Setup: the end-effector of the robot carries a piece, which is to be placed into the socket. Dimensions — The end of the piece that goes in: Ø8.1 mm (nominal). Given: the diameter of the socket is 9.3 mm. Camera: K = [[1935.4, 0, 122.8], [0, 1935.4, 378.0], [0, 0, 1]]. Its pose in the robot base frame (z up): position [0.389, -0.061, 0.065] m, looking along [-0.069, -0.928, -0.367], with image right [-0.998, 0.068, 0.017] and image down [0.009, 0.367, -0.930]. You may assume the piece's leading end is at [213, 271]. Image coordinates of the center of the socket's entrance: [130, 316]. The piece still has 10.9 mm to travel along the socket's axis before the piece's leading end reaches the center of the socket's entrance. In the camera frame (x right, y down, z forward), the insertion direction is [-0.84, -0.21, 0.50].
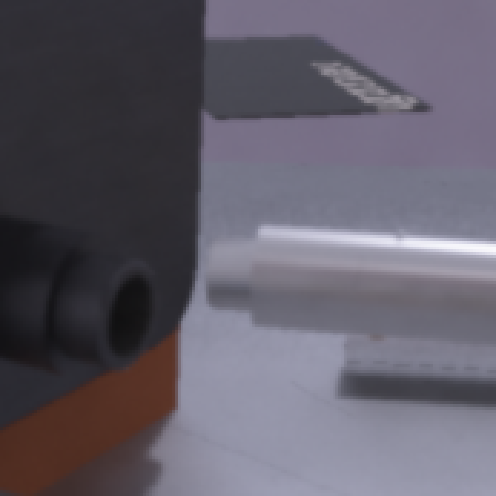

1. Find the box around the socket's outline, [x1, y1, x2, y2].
[108, 277, 152, 355]
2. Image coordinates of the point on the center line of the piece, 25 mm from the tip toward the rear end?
[441, 289]
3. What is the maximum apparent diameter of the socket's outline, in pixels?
80 px
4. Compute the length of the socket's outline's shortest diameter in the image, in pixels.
40 px
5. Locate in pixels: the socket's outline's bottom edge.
[122, 356]
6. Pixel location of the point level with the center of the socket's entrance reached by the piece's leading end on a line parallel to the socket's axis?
[130, 253]
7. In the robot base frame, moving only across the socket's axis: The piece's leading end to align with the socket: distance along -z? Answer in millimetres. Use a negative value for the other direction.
7.6
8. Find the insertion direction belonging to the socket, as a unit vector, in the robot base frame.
[0.80, -0.60, 0.00]
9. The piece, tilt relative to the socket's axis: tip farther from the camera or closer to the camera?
closer
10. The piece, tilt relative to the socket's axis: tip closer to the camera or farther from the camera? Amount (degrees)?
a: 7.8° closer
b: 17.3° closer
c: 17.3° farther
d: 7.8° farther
b
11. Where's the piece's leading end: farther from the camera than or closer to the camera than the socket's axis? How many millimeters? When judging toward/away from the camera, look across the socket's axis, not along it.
closer, 3.1 mm
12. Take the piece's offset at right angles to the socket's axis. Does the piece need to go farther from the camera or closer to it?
Farther from the camera, by 3.1 mm.
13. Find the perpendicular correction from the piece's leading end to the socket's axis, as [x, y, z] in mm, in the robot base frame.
[-0.2, -0.2, -7.6]
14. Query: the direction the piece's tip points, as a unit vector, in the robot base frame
[0.95, -0.31, -0.02]
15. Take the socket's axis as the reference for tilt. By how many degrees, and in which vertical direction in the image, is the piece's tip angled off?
7.8° down
